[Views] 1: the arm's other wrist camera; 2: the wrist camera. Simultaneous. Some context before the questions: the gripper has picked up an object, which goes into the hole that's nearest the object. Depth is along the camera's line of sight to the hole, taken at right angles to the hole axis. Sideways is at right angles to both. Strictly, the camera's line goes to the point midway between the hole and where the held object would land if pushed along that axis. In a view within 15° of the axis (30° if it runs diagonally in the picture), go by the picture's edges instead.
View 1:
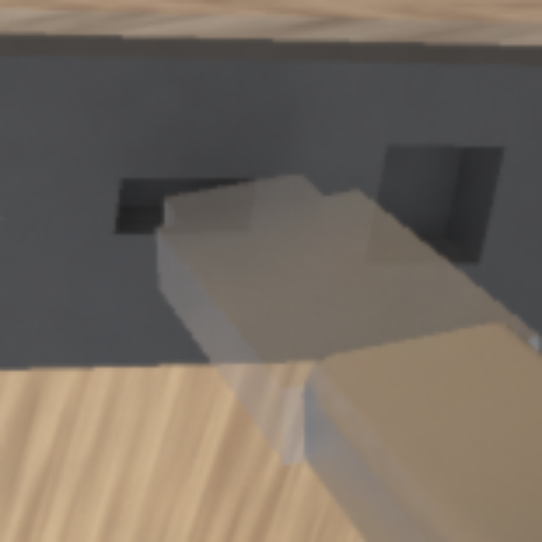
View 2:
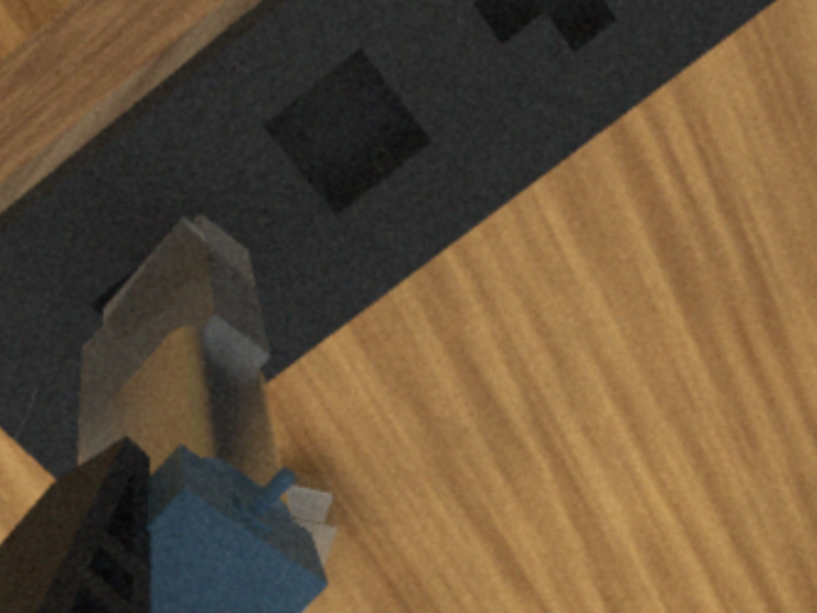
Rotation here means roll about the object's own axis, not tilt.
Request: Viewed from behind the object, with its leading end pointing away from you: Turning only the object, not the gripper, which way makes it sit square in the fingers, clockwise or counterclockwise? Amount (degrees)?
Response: 10.7 deg clockwise
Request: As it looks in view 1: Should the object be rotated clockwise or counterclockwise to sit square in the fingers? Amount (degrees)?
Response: 10.7 deg clockwise
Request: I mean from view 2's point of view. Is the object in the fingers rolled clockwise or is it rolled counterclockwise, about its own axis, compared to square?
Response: Counterclockwise
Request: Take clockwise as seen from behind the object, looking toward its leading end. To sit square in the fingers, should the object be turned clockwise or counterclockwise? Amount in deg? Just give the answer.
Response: 10.7 deg clockwise
